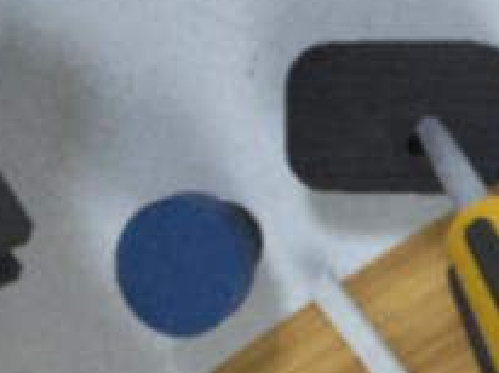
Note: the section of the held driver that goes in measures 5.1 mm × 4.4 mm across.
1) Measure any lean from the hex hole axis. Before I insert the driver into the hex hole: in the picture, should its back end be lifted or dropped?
Lifted
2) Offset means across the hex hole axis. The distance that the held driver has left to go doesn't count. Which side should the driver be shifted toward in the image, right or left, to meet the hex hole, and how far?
Left, 4 mm
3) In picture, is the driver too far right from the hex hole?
Yes
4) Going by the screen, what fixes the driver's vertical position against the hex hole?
Bring it lower
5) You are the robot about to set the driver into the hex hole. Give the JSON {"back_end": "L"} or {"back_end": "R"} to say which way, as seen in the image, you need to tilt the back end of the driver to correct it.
{"back_end": "L"}
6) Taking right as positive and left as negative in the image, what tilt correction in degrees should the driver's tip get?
16.3°
